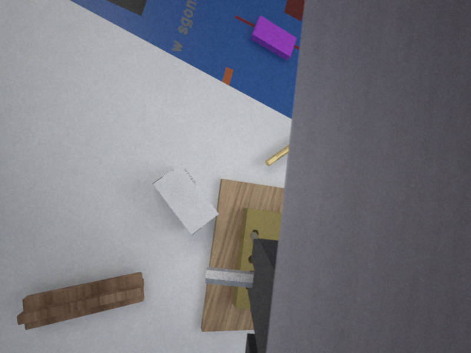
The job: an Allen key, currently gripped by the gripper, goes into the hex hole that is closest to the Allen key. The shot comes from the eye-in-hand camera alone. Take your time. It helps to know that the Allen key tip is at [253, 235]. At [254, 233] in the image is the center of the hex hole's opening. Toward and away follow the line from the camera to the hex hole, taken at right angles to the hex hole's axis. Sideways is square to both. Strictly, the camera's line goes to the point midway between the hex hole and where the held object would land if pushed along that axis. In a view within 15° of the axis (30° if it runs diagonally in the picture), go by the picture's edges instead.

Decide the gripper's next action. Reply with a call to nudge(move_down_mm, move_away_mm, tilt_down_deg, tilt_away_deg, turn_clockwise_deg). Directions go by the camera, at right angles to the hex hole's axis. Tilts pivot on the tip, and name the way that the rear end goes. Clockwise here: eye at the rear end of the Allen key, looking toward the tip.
nudge(-1.7, 3.9, -9, 13, 2)
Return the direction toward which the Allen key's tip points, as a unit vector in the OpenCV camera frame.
[-0.03, 0.01, 1.00]
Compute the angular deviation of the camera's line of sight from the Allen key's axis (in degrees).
14.6 degrees
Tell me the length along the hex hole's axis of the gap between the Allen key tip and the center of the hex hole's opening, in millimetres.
8 mm
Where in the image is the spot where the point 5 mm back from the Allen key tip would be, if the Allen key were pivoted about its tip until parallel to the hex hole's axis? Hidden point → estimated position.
[255, 236]
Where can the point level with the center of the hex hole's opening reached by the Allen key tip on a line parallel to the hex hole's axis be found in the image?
[249, 233]
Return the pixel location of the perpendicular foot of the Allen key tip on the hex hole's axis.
[258, 235]
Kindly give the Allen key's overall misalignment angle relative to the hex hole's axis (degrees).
15.6 degrees
